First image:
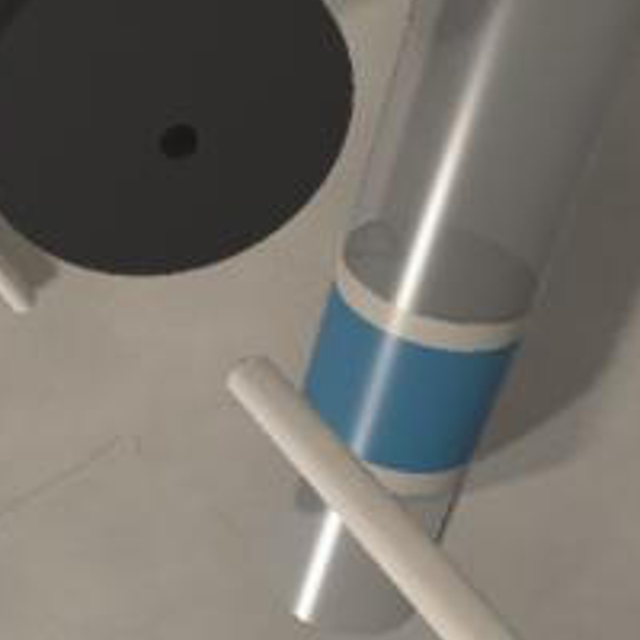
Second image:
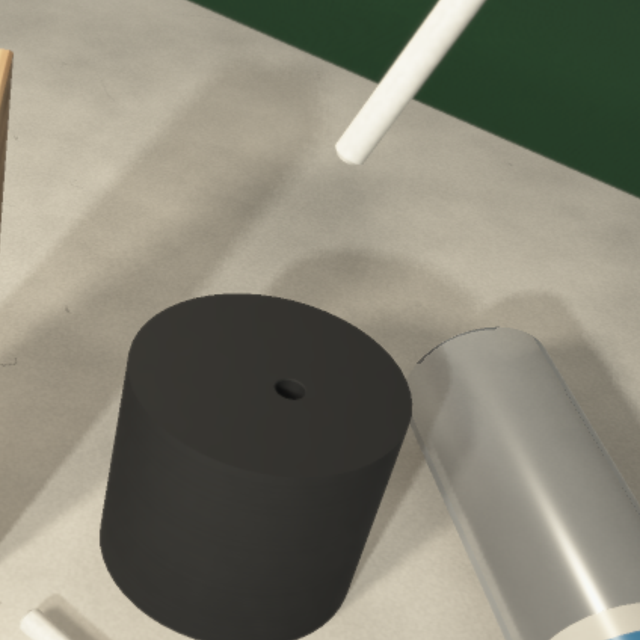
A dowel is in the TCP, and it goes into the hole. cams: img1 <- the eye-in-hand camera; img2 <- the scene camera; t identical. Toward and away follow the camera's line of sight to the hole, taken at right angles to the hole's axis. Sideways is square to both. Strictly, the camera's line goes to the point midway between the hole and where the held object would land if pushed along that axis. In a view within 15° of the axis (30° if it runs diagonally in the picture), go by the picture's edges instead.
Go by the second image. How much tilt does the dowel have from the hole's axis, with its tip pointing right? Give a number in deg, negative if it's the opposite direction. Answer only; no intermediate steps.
-20
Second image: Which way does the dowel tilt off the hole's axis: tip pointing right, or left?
Left
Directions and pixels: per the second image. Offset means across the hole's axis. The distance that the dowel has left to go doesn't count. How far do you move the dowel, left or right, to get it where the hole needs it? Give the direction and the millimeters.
1.1 mm right
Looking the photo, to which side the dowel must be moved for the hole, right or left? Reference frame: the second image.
Right
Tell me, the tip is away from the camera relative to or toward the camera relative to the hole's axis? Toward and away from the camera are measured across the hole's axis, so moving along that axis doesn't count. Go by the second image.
Toward
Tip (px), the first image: (244, 369)
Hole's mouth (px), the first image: (181, 142)
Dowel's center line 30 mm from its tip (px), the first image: (464, 618)
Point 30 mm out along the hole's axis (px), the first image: (234, 288)
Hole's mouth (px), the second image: (290, 388)
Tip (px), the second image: (346, 158)
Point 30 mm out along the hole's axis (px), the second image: (335, 228)
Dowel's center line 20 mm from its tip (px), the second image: (438, 32)
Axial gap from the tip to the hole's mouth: 41.9 mm
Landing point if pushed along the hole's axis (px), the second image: (282, 392)
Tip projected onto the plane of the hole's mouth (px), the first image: (167, 148)
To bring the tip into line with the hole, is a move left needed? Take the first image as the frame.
No
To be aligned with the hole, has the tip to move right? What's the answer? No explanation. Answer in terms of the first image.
Yes
